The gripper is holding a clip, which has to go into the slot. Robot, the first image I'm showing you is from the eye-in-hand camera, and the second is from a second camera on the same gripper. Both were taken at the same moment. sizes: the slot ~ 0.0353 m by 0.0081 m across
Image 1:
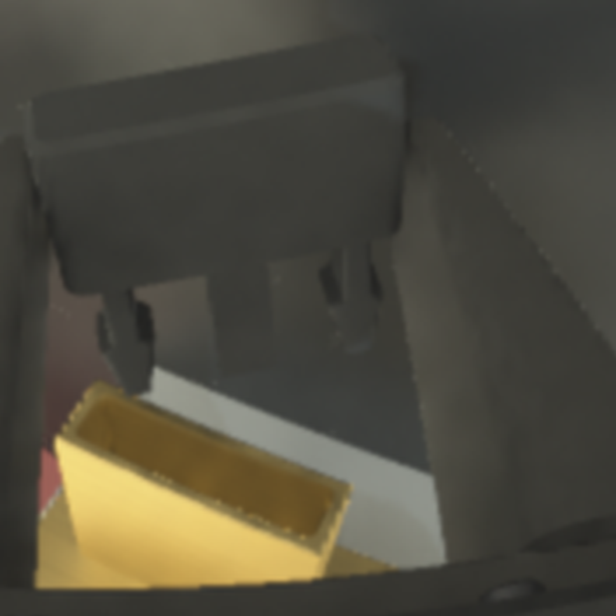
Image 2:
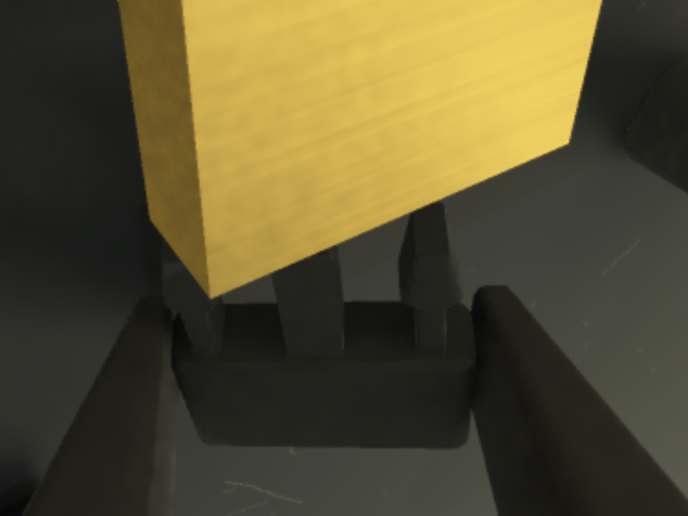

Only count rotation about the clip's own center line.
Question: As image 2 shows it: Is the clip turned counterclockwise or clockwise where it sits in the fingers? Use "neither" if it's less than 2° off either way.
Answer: Clockwise
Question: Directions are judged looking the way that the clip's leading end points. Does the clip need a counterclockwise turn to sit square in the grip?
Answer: No
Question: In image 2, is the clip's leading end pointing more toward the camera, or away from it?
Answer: Toward
